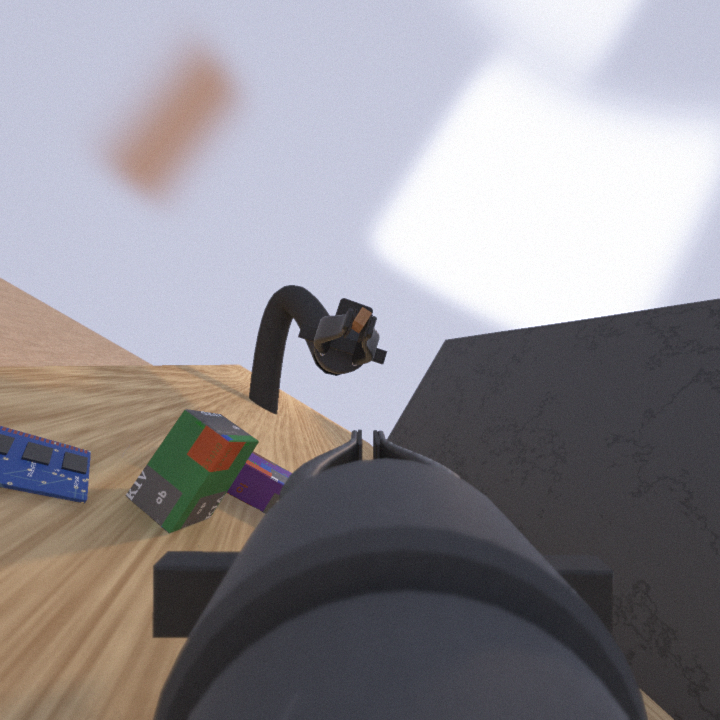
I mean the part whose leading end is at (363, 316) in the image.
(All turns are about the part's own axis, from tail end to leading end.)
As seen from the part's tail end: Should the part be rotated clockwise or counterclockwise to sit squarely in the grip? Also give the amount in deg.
Clockwise, 15°
